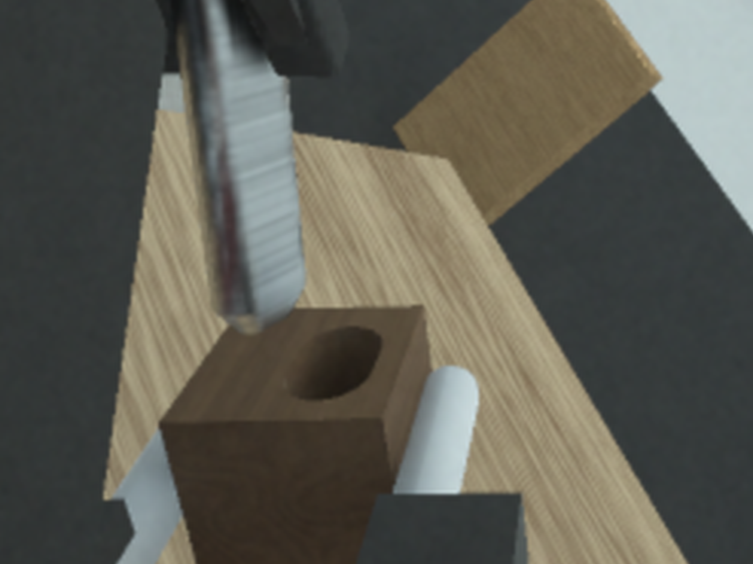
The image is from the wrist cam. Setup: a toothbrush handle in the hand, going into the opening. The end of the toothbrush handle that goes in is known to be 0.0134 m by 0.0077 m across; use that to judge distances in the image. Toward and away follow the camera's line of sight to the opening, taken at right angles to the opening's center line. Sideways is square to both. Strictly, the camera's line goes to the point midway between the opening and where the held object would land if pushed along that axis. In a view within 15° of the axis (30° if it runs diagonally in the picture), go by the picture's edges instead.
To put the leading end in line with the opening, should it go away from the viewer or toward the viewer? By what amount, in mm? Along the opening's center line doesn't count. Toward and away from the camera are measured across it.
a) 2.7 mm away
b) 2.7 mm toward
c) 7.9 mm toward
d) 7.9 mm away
d

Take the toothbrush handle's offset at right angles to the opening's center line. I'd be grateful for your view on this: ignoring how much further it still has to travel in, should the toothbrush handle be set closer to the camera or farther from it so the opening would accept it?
farther

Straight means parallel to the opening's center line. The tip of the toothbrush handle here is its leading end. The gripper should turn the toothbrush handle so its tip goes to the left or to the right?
So the tip goes to the right.

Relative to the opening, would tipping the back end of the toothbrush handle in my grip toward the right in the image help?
No

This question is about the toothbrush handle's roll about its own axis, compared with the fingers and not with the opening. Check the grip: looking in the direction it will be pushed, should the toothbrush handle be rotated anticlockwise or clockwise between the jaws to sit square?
It should be rotated anticlockwise between the jaws.

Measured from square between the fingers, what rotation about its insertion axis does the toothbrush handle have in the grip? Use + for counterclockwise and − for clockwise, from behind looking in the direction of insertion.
-27°

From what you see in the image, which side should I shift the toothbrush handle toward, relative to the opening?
The right

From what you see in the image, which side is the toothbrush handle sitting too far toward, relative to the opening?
The left

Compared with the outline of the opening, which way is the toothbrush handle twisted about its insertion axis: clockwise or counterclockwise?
It's twisted clockwise.

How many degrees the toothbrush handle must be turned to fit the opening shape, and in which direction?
27° counterclockwise
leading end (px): (263, 319)
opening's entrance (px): (334, 361)
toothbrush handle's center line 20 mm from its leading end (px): (247, 179)
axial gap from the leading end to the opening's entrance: 14.3 mm
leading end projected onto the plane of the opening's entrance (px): (281, 407)
